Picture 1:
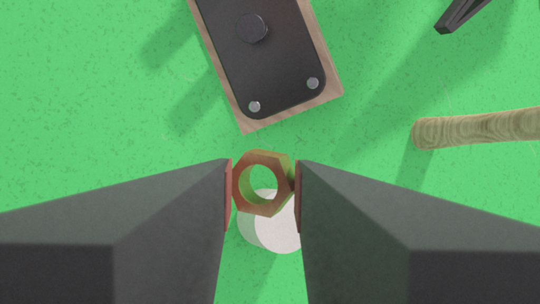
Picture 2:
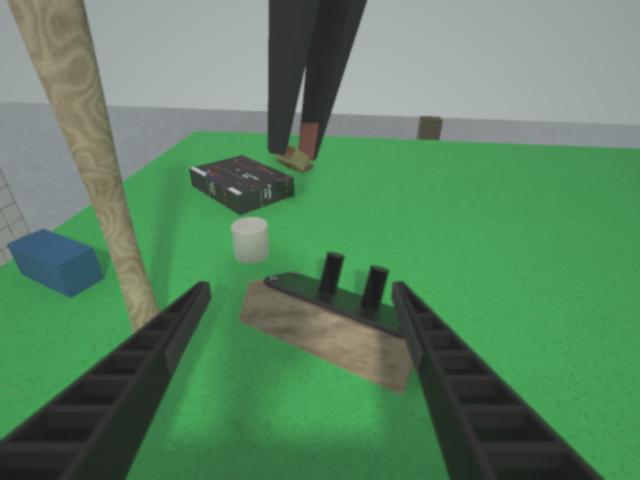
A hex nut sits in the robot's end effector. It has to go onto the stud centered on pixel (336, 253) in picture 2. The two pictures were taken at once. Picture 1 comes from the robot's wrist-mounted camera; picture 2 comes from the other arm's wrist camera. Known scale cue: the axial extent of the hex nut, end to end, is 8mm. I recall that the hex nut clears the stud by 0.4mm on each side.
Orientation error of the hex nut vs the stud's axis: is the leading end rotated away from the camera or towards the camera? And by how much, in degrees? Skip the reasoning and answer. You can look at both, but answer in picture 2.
10° towards
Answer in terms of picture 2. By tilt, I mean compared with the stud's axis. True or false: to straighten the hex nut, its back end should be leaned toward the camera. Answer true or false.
true
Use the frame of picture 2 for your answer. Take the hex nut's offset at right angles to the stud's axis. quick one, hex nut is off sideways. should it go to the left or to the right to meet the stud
to the right
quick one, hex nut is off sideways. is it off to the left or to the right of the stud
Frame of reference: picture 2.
to the left
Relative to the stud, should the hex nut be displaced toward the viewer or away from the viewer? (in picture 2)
Toward the viewer
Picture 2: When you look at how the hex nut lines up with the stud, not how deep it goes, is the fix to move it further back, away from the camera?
No
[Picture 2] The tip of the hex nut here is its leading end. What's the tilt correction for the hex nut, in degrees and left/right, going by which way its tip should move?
12° right
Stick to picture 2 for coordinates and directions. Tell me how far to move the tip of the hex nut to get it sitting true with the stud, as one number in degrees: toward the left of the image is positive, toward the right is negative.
-12°
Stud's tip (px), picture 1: (249, 28)
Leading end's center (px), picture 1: (268, 179)
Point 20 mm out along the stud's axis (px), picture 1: (243, 24)
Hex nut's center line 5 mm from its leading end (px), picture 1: (262, 182)
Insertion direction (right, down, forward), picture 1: [0.06, -0.15, 0.99]
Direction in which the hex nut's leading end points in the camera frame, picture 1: [0.32, -0.12, 0.94]
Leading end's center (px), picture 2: (288, 166)
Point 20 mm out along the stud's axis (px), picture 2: (345, 214)
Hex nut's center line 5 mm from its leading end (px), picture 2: (292, 157)
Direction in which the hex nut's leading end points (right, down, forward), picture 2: [-0.42, 0.91, -0.03]
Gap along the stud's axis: 37.2 mm
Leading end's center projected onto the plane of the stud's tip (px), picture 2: (275, 231)
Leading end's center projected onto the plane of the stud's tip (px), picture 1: (274, 158)
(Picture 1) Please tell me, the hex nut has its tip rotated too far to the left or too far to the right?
Too far to the right.
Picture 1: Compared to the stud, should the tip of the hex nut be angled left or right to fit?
Left.
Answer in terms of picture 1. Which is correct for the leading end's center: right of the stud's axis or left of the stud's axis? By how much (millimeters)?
8.1 mm right
